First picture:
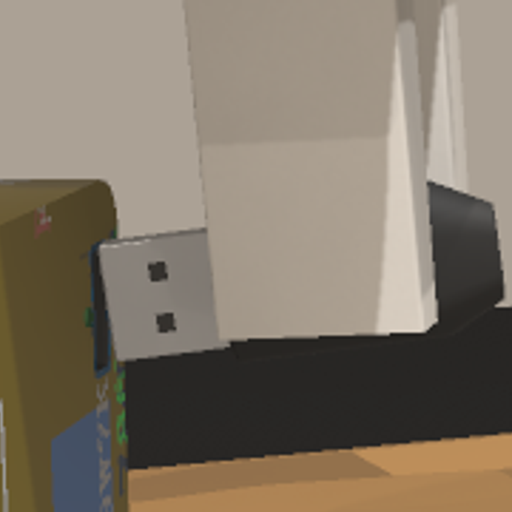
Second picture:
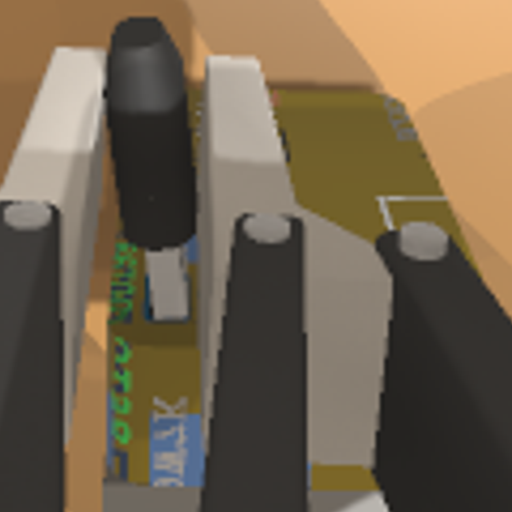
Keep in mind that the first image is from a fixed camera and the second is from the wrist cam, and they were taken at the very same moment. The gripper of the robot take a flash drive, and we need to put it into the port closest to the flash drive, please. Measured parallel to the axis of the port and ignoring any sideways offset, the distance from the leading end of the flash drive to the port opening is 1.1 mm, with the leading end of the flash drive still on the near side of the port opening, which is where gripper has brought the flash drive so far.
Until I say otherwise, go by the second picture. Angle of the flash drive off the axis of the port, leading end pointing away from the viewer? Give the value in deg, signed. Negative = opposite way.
7
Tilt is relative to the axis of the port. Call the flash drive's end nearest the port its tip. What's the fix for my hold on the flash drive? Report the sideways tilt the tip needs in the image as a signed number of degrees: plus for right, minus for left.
-7°
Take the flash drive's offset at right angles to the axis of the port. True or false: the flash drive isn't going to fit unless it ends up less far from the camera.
False
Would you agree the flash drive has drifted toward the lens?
Yes
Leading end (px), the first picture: (109, 301)
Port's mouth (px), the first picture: (100, 309)
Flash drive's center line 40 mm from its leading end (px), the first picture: (497, 251)
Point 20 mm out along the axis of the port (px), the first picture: (292, 311)
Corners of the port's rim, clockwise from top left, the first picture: (91, 252), (104, 246), (109, 364), (96, 372)
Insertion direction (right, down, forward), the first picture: [-1.00, -0.01, 0.10]
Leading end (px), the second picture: (170, 292)
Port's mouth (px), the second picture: (166, 295)
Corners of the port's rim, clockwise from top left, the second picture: (150, 273), (184, 274), (184, 319), (148, 318)
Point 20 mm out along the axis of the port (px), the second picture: (169, 163)
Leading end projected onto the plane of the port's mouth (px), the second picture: (170, 299)
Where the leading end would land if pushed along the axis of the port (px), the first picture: (98, 301)
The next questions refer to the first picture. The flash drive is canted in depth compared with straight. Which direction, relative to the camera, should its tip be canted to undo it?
Away from the camera
